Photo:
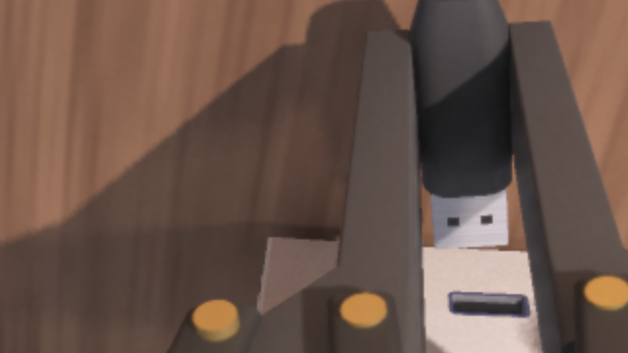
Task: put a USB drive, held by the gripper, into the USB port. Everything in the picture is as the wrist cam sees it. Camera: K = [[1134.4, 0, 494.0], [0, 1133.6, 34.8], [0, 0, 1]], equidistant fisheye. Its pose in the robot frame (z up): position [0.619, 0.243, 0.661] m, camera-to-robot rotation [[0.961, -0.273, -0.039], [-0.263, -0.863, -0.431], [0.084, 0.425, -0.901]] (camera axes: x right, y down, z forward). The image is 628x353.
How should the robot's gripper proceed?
Swing the USB drive's tail end 8° right and 5° to the far side, pivoting on its leading end. Move the USB drive 0.5 cm right and 0.1 cm to the near side. Then push it straight in.
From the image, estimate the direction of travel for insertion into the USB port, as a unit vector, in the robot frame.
[-0.38, -0.93, 0.00]
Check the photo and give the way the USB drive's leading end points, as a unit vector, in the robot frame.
[-0.23, -0.97, -0.06]
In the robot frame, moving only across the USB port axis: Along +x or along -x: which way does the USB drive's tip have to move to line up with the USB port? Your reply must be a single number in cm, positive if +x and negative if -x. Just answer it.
0.4
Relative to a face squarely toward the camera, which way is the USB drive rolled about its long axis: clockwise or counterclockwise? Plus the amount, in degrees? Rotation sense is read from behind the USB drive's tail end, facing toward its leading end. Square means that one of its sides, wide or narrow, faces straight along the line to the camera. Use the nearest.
1° counterclockwise
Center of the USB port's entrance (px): (489, 304)
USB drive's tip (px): (470, 239)
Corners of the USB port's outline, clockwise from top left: (452, 294), (523, 297), (526, 314), (453, 312)
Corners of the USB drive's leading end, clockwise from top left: (433, 233), (506, 228), (508, 245), (434, 250)
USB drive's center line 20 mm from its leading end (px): (465, 139)
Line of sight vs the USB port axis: 52°
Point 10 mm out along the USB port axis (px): (496, 257)
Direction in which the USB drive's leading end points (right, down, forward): [0.03, 0.87, 0.48]
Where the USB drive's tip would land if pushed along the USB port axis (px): (462, 299)
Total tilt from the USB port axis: 10°
